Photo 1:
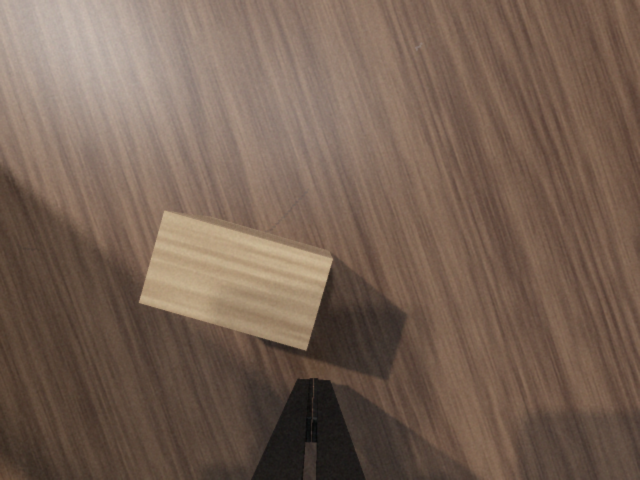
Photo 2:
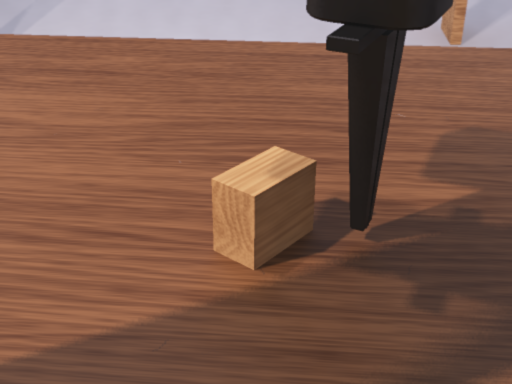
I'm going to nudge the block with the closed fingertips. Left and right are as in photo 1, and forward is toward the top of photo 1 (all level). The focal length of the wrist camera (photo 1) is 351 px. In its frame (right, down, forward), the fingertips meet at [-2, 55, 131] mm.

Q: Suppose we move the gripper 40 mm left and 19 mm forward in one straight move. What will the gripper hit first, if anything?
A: Nothing

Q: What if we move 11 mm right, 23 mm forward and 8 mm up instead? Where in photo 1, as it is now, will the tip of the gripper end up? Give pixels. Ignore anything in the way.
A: [345, 333]

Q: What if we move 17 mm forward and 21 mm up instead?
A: [312, 362]
